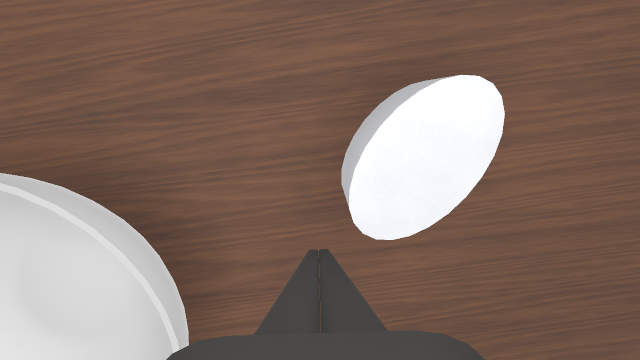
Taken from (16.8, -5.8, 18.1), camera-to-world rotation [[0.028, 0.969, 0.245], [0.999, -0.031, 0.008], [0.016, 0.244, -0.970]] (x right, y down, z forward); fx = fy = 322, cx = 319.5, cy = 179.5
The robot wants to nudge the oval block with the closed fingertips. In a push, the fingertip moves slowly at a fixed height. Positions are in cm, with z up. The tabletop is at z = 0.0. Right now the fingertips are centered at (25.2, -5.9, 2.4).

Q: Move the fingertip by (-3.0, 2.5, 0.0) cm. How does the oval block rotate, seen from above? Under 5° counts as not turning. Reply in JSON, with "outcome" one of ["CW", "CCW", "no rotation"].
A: {"outcome": "no rotation"}
